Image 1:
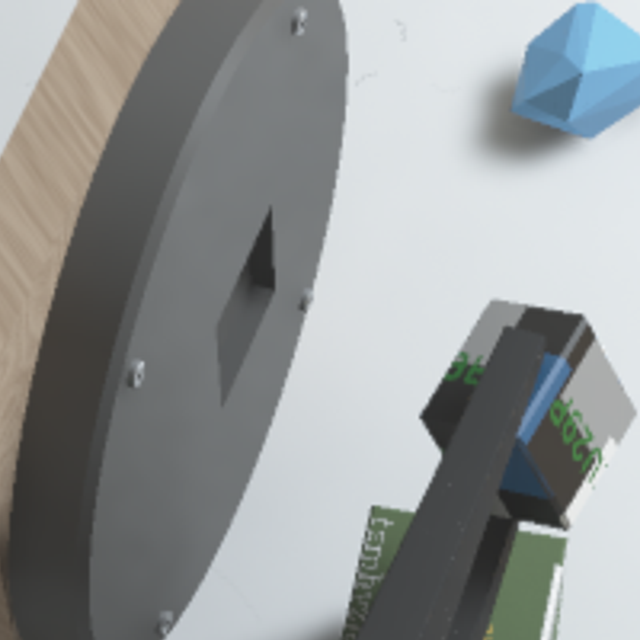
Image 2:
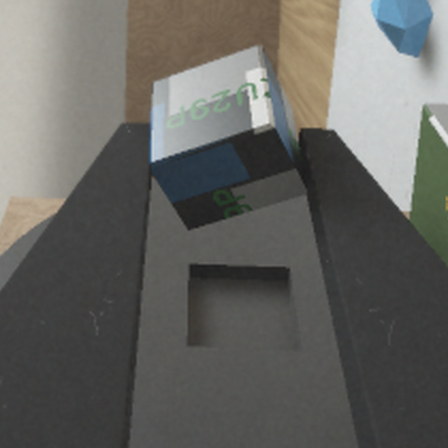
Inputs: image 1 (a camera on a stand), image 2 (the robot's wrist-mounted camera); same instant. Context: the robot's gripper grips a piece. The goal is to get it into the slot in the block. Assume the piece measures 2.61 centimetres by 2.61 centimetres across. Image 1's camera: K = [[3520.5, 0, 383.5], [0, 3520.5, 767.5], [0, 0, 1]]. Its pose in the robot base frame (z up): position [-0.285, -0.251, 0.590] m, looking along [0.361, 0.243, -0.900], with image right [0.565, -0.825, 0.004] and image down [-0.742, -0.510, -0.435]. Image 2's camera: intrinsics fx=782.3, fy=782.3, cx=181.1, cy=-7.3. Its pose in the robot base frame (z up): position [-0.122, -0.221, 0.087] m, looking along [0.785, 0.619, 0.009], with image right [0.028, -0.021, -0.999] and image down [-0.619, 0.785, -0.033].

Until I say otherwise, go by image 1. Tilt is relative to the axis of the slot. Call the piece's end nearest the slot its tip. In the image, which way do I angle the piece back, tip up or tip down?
Tip up

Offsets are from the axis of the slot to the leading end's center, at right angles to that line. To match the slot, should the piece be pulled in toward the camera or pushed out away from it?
Pushed out

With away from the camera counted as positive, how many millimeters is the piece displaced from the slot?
-5.2 mm

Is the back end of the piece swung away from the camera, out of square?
No

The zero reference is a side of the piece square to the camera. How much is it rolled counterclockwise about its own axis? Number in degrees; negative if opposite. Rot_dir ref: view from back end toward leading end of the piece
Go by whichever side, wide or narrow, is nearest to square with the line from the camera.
-33

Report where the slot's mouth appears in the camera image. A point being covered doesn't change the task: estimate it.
(246, 308)

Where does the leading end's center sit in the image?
(480, 405)

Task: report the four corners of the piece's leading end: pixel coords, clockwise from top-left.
(487, 304), (538, 394), (472, 503), (419, 415)

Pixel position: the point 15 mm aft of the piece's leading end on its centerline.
(551, 419)

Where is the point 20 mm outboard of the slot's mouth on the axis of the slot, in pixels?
(353, 341)

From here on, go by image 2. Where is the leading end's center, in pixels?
(243, 168)

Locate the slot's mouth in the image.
(241, 304)

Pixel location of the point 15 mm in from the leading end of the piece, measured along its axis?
(217, 120)

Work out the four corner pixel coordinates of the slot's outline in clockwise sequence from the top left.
(188, 263), (290, 267), (302, 350), (186, 346)

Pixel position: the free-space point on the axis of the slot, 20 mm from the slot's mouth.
(246, 241)

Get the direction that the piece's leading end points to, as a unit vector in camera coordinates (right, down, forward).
[0.40, 0.77, 0.49]

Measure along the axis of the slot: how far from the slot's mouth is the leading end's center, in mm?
45.3 mm

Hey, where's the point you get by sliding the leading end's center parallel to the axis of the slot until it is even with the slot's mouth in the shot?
(232, 323)

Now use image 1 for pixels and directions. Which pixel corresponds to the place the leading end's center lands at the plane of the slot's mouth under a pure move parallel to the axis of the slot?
(233, 328)

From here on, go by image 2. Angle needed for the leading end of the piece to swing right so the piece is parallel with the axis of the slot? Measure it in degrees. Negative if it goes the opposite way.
-24

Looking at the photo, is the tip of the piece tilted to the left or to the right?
To the right.
